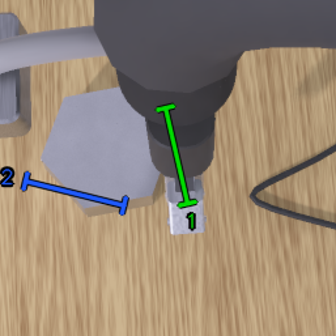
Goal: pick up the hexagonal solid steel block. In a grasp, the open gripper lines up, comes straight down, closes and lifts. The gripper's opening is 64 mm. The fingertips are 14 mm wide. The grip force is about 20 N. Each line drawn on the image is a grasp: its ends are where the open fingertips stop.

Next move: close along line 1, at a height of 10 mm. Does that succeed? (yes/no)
no
